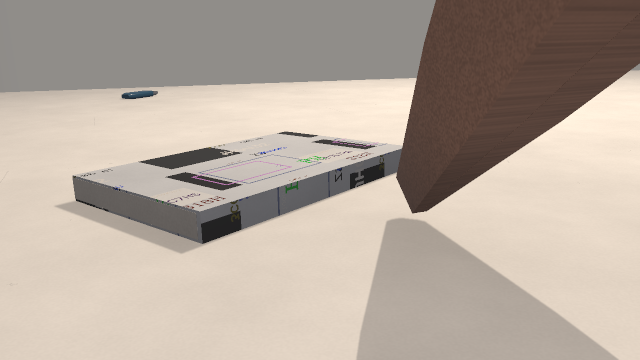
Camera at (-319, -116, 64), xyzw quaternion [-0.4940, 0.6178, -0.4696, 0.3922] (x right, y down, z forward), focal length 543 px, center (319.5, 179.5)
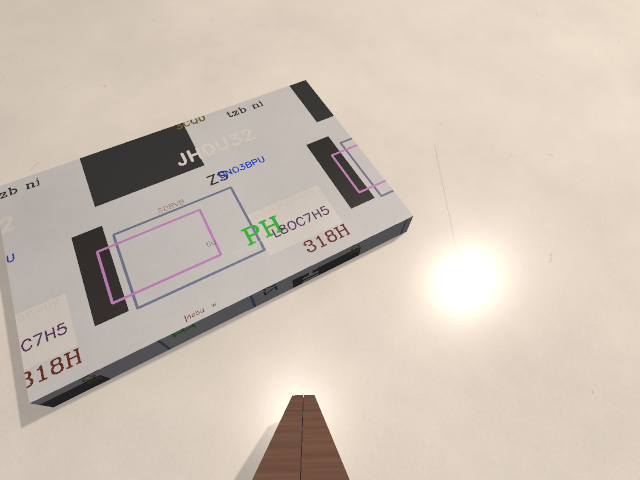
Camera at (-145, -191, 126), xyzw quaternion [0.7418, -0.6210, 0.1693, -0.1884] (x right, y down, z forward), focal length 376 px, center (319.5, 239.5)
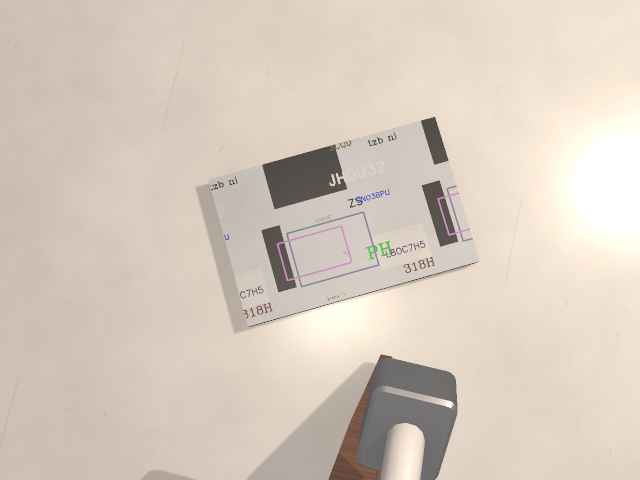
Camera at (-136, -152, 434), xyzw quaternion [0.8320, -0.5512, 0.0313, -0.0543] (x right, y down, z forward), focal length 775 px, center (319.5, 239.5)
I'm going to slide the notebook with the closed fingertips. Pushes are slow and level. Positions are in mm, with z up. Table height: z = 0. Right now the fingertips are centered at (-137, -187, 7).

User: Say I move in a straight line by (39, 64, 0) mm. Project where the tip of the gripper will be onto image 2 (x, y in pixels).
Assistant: (144, 259)

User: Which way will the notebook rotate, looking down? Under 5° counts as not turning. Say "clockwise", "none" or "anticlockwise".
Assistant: clockwise

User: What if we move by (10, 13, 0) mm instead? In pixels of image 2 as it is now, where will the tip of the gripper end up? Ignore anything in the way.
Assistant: (269, 371)
